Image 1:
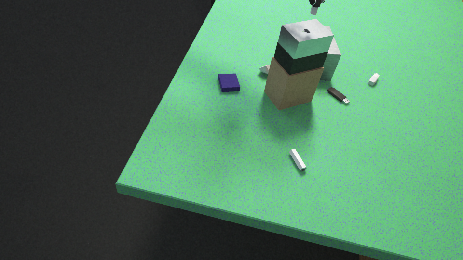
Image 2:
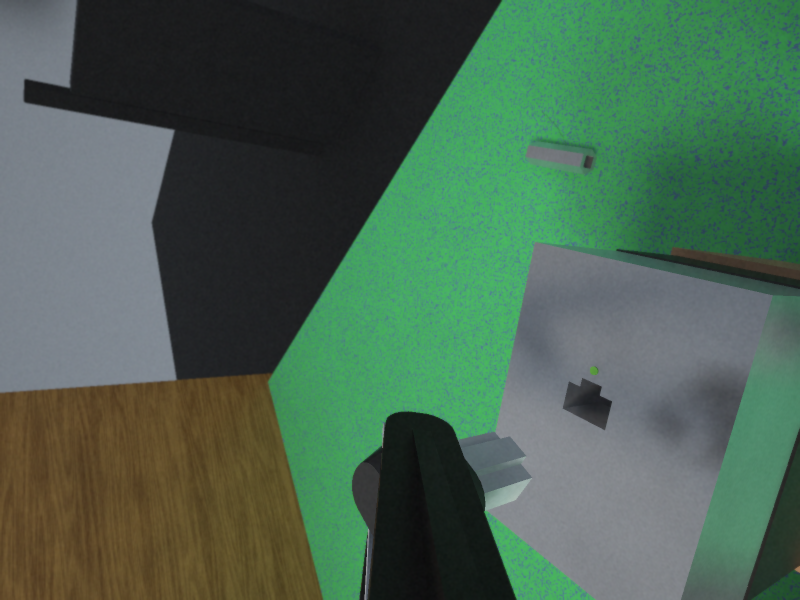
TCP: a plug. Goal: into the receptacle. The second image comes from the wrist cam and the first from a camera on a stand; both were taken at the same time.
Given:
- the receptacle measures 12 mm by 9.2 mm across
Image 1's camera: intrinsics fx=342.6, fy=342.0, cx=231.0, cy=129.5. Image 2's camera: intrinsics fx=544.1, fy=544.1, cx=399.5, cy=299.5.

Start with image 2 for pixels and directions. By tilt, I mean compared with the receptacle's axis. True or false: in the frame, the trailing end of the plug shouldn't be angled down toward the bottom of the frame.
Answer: True

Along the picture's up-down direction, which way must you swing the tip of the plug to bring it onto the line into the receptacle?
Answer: Downward

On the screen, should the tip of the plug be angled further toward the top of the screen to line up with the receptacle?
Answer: No

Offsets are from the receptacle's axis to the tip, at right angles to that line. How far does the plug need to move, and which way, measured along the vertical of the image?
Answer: 8.8 mm toward the top

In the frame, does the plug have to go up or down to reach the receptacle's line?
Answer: It has to go up in the frame.

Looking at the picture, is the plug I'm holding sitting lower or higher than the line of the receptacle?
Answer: lower

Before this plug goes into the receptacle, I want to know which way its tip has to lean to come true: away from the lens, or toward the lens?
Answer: Toward the lens

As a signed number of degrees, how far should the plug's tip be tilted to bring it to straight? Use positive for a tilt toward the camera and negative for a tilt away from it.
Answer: +3°

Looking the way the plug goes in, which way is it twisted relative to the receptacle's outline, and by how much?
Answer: Clockwise, 22°

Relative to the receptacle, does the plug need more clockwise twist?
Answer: No.

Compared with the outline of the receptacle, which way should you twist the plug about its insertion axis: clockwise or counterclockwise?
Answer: Twist it counterclockwise.
